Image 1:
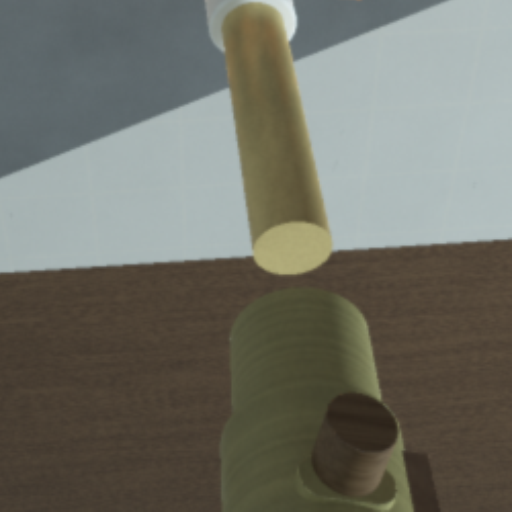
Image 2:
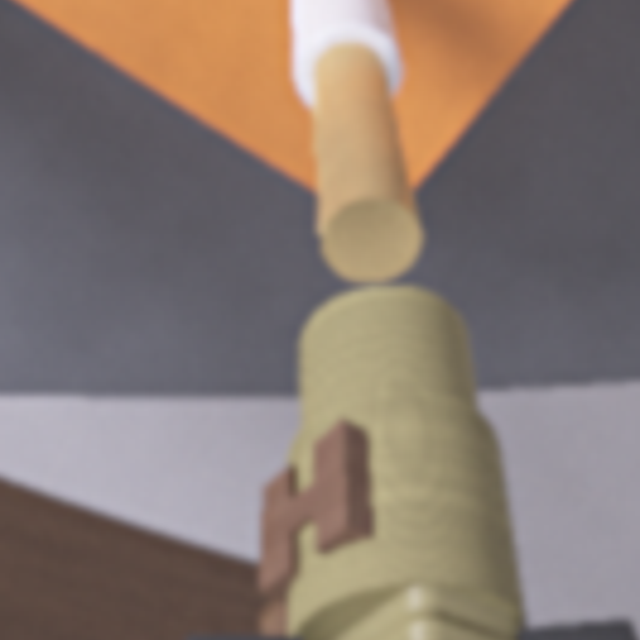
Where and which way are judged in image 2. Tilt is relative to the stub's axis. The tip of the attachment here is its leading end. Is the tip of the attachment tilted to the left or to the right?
The tip is tilted to the right.
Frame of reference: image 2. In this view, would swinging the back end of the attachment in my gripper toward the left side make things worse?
Yes
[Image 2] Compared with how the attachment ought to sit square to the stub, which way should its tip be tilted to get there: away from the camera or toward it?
Away from the camera
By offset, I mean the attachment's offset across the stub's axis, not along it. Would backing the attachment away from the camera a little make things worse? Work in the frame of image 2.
Yes
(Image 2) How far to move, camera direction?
3.6 mm toward the camera.
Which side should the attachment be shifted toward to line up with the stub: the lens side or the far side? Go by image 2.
the lens side
